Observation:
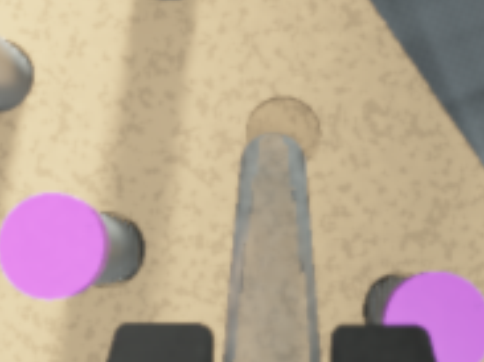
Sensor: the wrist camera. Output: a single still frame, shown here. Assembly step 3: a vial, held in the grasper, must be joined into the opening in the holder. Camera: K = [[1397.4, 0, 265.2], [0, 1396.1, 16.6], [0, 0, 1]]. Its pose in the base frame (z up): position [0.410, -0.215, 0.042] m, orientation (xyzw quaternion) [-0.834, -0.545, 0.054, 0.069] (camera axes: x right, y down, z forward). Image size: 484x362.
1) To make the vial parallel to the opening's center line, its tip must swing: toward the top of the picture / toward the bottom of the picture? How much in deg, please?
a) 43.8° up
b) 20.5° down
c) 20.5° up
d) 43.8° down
b
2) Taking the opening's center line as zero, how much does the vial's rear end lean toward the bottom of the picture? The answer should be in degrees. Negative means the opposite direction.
20.5
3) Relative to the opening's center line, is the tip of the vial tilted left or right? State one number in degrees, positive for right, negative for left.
-0.4
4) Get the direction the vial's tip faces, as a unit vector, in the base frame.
[-0.32, 0.13, -0.94]
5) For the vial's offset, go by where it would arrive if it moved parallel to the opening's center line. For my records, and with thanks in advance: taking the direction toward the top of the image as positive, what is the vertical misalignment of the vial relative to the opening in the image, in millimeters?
-4 mm
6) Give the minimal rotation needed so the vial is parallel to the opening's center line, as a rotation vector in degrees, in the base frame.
[-8, -19, 0]
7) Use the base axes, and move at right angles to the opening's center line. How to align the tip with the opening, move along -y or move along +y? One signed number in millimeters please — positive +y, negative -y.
3
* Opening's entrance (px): (283, 133)
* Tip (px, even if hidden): (272, 163)
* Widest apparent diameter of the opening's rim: 75 px
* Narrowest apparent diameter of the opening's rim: 75 px
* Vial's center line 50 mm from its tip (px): (272, 296)
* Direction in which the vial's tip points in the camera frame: [0.01, -0.18, 0.98]
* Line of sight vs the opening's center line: 5.2°
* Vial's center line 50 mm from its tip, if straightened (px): (268, 130)
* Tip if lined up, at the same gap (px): (283, 132)
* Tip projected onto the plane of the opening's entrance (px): (273, 164)
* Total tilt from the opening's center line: 20.5°
